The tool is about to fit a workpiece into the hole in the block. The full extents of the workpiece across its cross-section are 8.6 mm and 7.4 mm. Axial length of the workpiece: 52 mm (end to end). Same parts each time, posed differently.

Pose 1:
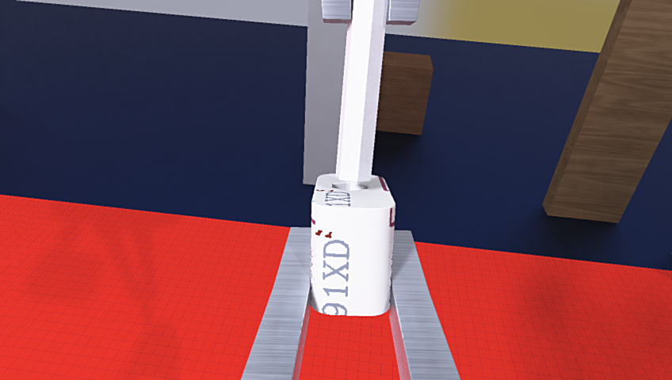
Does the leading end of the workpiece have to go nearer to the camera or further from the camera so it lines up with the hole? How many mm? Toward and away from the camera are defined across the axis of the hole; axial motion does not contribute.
6 mm further
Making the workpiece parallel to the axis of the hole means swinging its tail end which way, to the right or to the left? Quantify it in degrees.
3° left
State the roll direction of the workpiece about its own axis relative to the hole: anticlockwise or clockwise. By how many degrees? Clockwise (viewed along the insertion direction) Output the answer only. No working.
12° anticlockwise
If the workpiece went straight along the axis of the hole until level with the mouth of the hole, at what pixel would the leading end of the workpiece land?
(352, 190)
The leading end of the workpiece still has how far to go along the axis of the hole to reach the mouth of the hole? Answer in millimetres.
3 mm

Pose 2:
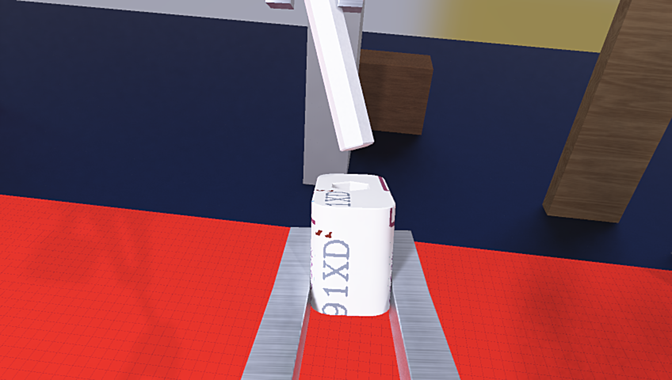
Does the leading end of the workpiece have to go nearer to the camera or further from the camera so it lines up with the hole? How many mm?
1 mm further
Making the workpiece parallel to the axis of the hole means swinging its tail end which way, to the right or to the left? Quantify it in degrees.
15° right
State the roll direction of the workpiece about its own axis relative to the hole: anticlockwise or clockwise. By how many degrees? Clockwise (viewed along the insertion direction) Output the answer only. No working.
19° anticlockwise
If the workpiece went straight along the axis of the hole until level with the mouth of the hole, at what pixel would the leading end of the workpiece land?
(355, 186)
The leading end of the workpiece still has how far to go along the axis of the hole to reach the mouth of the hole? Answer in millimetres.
10 mm

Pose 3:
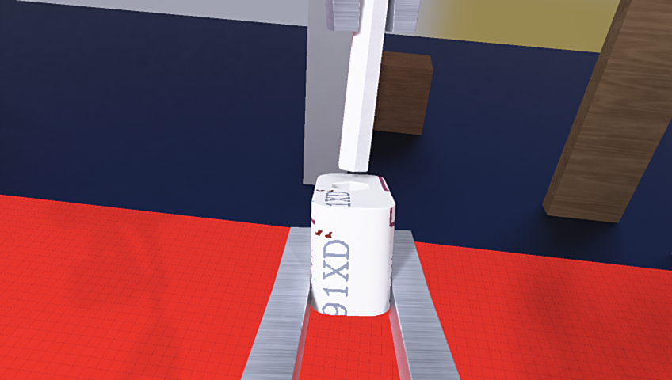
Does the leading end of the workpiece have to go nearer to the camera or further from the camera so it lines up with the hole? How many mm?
9 mm nearer
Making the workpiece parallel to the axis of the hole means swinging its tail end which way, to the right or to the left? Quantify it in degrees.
4° left
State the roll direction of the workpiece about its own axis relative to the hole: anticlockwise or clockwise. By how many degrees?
3° anticlockwise
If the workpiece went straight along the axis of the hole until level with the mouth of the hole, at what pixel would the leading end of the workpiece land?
(352, 178)
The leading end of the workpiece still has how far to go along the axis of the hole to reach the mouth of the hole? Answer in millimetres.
3 mm

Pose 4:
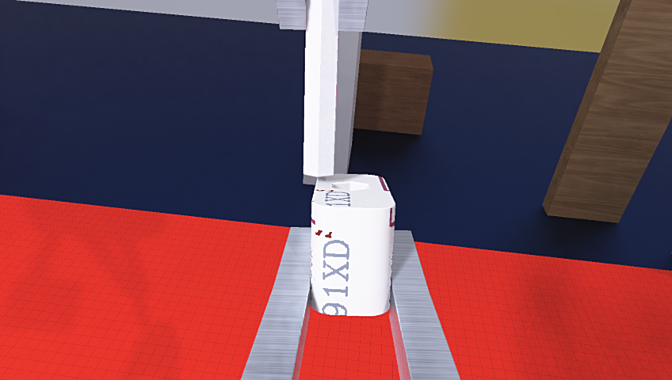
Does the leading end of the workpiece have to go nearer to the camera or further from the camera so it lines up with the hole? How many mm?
4 mm nearer
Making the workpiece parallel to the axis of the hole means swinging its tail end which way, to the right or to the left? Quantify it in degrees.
0°
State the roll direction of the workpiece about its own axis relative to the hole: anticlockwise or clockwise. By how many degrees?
2° clockwise
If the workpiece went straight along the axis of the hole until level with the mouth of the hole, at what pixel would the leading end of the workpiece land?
(318, 181)
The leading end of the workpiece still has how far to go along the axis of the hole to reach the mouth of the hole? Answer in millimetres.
2 mm

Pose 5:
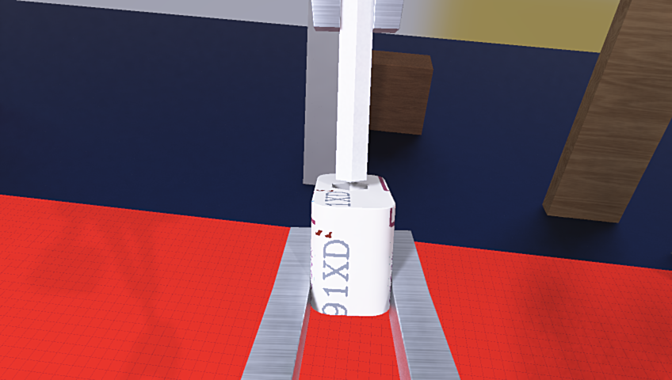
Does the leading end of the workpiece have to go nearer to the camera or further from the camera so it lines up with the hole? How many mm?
0 mm
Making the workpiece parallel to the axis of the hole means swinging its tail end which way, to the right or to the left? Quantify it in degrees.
0°
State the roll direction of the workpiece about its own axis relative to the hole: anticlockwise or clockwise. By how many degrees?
0°
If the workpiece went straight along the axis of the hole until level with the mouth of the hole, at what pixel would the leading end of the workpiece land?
(350, 185)
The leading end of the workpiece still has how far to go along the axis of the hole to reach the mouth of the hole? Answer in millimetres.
2 mm

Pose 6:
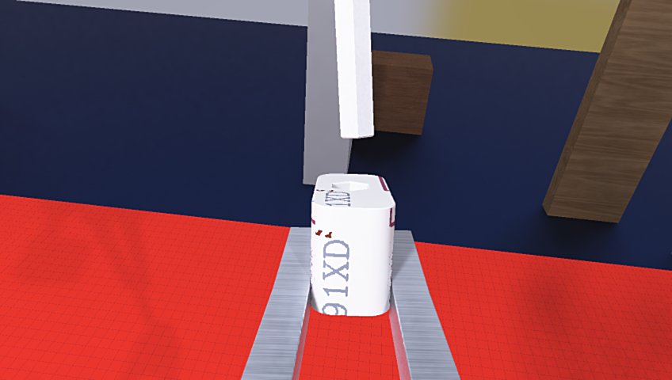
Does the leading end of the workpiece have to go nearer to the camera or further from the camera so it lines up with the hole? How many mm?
4 mm further
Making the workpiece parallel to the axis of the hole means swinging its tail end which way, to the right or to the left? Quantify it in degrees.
4° right
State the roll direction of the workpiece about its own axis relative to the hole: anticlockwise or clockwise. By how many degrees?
1° anticlockwise
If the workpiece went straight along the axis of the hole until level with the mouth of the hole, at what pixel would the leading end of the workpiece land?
(355, 189)
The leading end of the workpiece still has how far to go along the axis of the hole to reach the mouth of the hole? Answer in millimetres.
13 mm

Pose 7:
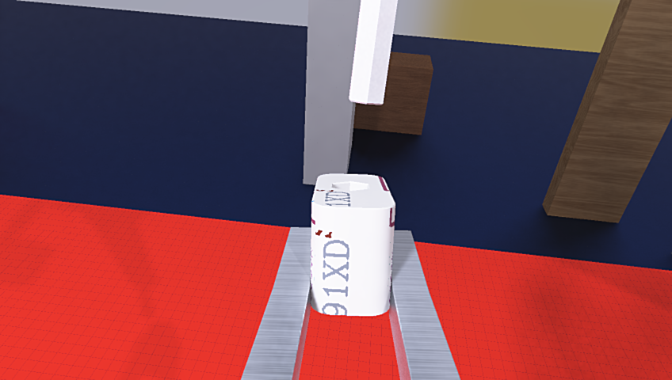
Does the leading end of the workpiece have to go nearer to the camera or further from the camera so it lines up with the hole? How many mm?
6 mm further
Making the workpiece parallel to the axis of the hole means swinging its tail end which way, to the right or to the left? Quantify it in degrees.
5° left
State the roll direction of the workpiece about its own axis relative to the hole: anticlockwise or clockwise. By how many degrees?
1° anticlockwise
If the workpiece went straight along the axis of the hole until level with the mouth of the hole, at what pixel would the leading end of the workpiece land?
(361, 191)
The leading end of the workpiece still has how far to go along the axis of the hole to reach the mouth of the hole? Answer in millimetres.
21 mm

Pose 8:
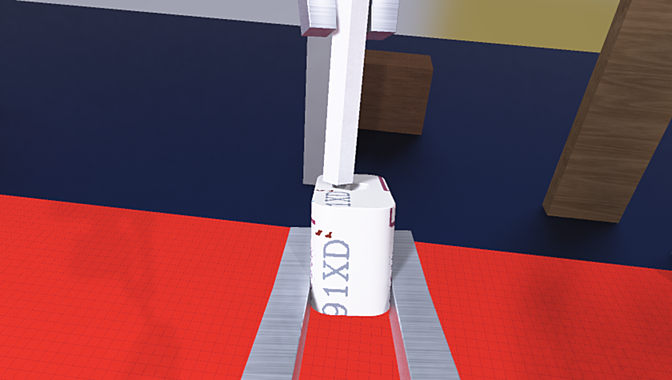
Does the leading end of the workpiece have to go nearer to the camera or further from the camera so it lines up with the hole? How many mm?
3 mm nearer
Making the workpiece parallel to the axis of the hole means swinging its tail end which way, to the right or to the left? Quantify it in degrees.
3° left
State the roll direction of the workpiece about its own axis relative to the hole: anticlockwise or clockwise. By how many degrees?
2° clockwise
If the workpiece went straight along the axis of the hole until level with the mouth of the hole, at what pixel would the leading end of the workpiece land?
(337, 183)
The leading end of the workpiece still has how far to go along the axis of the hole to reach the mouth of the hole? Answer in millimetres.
1 mm
